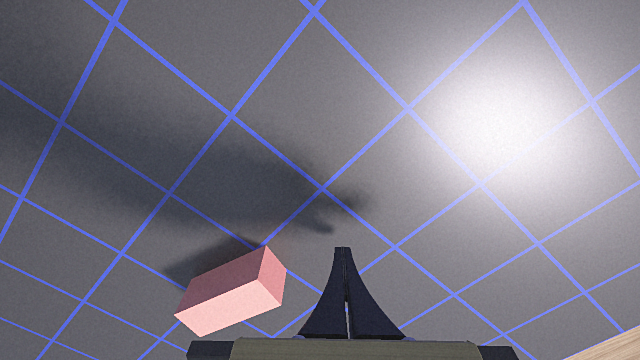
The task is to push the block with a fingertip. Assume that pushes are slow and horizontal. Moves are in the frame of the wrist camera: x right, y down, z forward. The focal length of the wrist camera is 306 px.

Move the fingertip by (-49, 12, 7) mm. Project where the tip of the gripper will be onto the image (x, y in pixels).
(248, 269)

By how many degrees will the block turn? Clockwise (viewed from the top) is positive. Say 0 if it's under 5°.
-14

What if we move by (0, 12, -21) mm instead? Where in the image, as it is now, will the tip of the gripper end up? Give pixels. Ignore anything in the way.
(345, 288)
